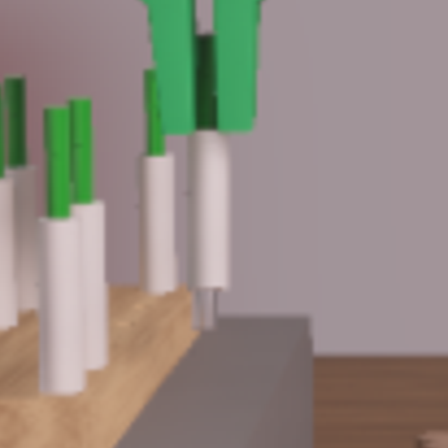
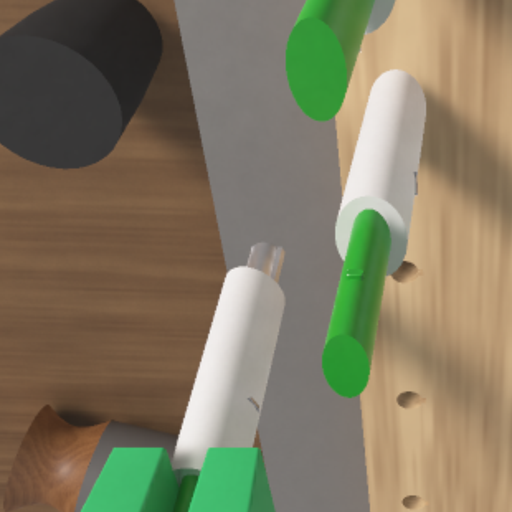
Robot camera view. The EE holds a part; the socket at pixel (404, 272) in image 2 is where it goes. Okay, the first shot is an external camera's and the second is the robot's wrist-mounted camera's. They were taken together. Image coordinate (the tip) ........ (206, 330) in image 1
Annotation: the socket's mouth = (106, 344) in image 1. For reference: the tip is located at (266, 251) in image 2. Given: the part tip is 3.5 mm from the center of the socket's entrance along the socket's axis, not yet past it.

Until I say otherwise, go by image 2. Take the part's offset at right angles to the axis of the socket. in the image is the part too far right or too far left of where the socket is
too far left
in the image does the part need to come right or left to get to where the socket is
right
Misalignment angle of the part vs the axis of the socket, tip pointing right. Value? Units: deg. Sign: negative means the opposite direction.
-2.7
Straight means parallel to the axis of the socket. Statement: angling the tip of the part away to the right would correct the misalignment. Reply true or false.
true
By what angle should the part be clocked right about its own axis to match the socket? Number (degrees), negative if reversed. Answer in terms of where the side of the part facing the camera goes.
13.6
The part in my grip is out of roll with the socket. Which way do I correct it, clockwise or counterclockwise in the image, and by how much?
Clockwise, by 13.6°.
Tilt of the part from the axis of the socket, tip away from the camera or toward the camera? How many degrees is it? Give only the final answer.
10.9 degrees toward
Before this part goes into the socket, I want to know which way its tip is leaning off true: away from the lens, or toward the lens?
Toward the lens
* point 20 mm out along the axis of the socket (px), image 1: (104, 244)
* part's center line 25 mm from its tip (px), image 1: (207, 203)
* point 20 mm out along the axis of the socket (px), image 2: (391, 361)
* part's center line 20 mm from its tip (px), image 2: (237, 360)
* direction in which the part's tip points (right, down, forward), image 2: [0.02, -0.73, 0.69]
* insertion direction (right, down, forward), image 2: [0.02, -0.58, 0.82]
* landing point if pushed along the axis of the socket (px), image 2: (271, 237)
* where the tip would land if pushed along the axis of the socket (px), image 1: (207, 347)
